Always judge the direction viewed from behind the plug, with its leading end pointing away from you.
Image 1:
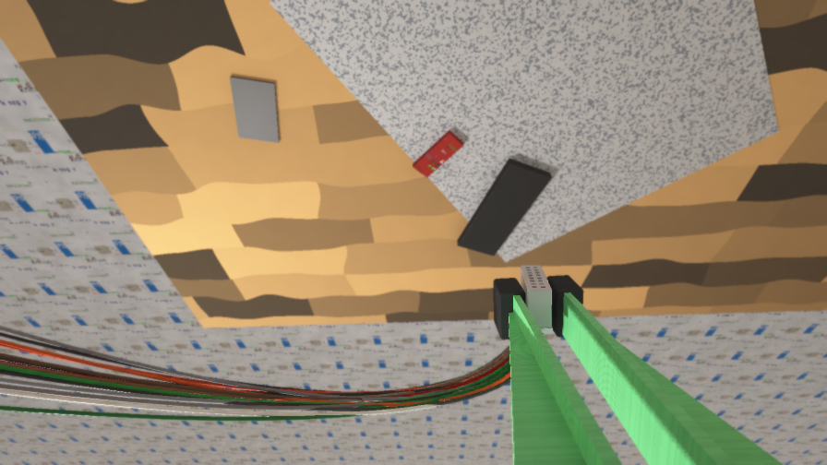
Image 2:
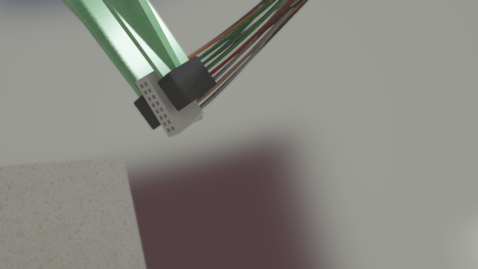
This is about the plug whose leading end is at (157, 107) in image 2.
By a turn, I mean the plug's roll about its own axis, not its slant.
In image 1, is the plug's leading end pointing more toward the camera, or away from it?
Toward
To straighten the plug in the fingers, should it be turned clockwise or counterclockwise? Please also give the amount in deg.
8° clockwise
